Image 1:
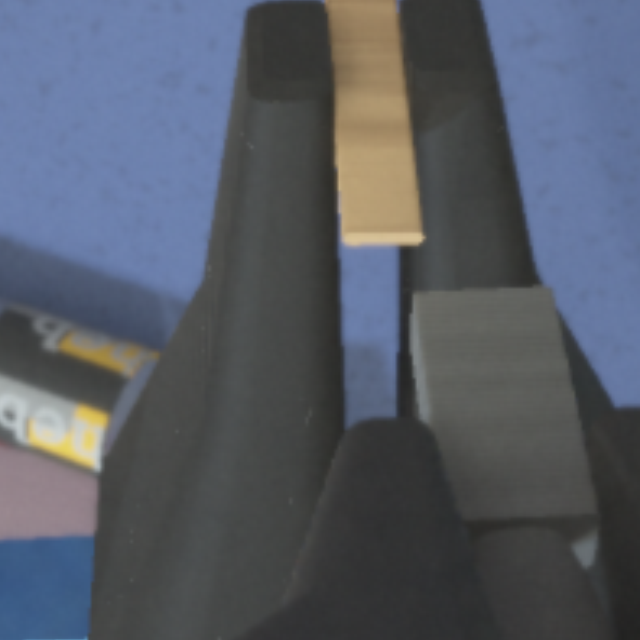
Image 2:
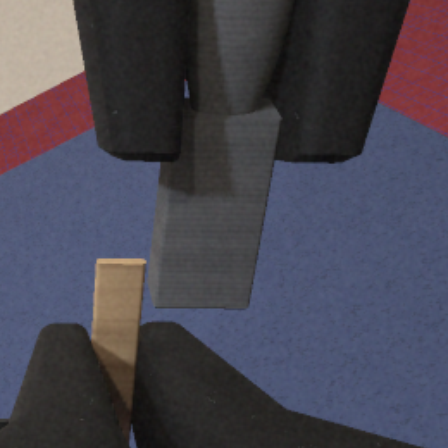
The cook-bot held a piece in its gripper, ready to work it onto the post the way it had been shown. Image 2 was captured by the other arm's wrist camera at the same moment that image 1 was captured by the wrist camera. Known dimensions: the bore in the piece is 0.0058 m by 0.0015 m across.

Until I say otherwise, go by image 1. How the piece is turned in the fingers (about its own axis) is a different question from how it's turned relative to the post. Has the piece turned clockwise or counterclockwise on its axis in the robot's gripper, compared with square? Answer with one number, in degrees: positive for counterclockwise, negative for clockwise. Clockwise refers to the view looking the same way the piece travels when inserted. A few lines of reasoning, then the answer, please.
Across its leading end, its midline runs from (411, 316) to (549, 310)
Square in the fingers, that would run from (411, 316) to (549, 310)
So it's rolled about 0°
Answer: 0

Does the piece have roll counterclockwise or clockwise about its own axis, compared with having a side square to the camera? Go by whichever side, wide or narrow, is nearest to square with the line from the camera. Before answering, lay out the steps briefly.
Across its leading end, its midline runs from (411, 316) to (549, 310)
Square to the camera, that would run from (411, 325) to (549, 301)
So it's rolled about 10° clockwise
Answer: Clockwise

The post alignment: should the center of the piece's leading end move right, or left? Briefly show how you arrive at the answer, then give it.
Leading end at (480, 313), post at (382, 238)
Gap along the axis ≈ 0.3 mm
Pushed straight on, it lands at (479, 310)
Its miss has a component of 88.3 px right
Scale that way ≈ 14.85 px/mm
Offset = 88.3 / 14.85 = 5.9 mm
Answer: Left

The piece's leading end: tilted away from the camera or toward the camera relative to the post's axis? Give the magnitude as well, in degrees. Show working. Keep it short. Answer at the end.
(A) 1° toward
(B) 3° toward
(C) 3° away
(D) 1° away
If it were straight, the piece would be seen about 47° from end-on
It's seen about 46° from end-on
Its rear end leans 47 - 46 = 1° toward the camera, so its leading end points away from the camera
Answer: D

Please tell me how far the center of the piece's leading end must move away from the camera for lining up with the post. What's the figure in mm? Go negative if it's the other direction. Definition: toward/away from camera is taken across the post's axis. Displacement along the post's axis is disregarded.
-8.1

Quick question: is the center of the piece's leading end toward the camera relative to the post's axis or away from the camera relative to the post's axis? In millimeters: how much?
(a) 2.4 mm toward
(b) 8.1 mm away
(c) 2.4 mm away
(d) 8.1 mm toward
b
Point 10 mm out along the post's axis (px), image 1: (392, 350)
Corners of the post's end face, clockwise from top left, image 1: (343, 233), (423, 232), (422, 244), (342, 245)
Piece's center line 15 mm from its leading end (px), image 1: (508, 478)
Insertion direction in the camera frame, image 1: [-0.01, -0.76, 0.65]
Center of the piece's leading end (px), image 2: (196, 296)
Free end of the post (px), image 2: (121, 261)
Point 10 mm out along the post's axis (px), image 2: (127, 179)
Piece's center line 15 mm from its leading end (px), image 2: (216, 161)
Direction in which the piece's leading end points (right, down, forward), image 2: [0.00, 0.85, 0.53]
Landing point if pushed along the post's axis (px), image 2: (196, 298)
